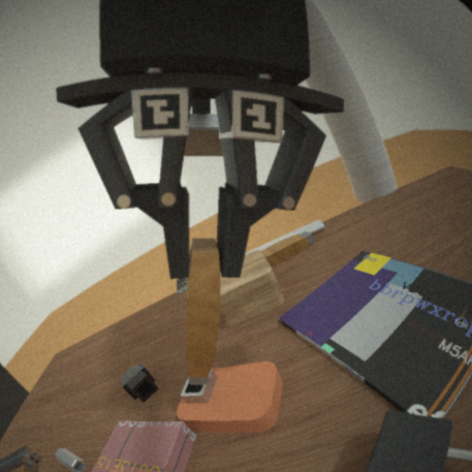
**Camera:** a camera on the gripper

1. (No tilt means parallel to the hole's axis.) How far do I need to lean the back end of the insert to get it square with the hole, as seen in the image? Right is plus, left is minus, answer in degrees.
-24°
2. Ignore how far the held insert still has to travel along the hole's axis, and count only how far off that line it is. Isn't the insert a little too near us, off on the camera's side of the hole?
Yes
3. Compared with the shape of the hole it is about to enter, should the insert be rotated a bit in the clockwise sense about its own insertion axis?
Yes
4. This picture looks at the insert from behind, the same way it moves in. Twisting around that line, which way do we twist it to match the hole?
Clockwise.
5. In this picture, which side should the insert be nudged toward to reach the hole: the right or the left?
It should be nudged toward the left.
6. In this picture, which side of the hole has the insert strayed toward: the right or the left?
It has strayed toward the right.
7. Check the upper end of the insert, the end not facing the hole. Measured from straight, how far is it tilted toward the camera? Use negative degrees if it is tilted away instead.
20°
